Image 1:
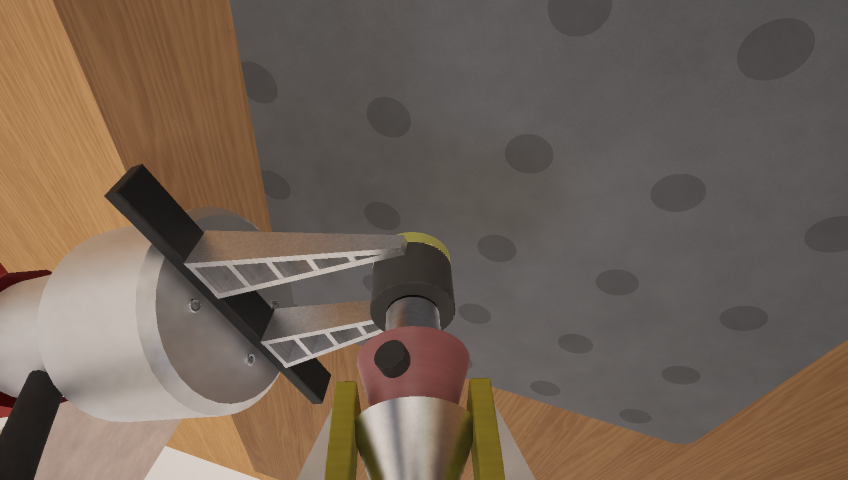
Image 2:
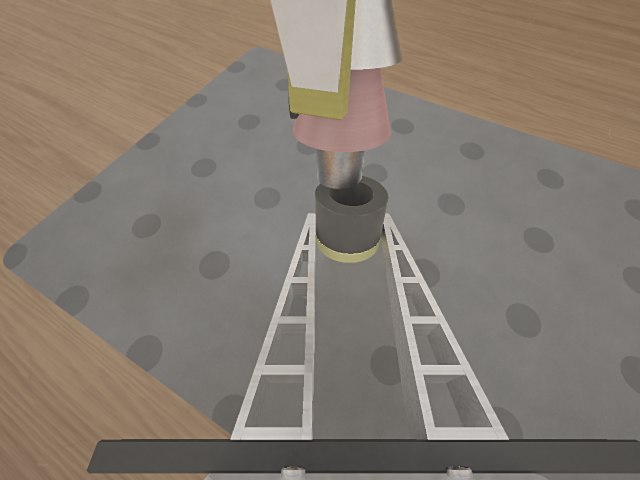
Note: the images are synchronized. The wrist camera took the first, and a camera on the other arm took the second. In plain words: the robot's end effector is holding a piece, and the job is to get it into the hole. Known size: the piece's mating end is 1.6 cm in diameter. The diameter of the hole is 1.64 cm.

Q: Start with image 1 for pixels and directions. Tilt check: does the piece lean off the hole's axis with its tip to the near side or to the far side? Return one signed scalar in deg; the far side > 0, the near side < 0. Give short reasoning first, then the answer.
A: If it were straight, the piece would be seen about 49° from end-on
It's seen about 49° from end-on
Its rear end leans 49 - 49 = 0°
Answer: 0
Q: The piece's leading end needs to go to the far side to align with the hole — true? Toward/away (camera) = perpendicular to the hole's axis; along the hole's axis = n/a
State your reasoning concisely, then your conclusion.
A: Image 1: tip at (412, 314), hole at (412, 312)
Image 2: tip at (339, 177), hole at (351, 192)
Let g be the gap along the axis, d the offset away from image 1's camera, and s the offset to the right in image 1
s ≈ 0.0 mm
In image 1 it looks 0.5 mm out along the axis: 0.75 g + 0.66 d = 0.5
In image 2 it looks -4.9 mm across the axis (right is positive): 0.97 d + 0.24 s = -4.9
Solving: g = 5.1 mm, d = -5.1 mm
Answer: Yes
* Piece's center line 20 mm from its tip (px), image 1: (413, 370)
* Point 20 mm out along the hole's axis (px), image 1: (413, 365)
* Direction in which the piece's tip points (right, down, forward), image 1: [-0.03, -0.64, 0.76]
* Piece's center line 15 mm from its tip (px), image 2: (341, 137)
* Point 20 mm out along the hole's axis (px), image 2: (356, 140)
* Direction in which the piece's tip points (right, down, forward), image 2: [0.00, 0.74, 0.68]
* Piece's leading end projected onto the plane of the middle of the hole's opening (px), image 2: (338, 189)
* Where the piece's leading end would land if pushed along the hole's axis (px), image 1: (412, 301)
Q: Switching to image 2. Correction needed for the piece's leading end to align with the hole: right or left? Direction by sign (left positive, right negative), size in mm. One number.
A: -4.9
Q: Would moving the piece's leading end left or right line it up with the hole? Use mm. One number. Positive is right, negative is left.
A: 4.9
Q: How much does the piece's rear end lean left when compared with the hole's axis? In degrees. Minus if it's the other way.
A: 0
